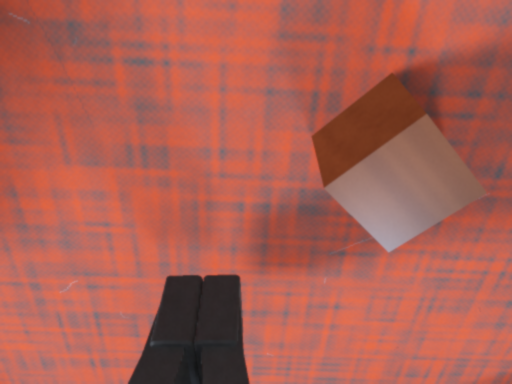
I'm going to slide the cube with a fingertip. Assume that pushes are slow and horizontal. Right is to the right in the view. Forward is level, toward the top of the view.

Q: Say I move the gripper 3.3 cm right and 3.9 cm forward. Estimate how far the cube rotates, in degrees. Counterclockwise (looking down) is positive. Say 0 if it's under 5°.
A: -42
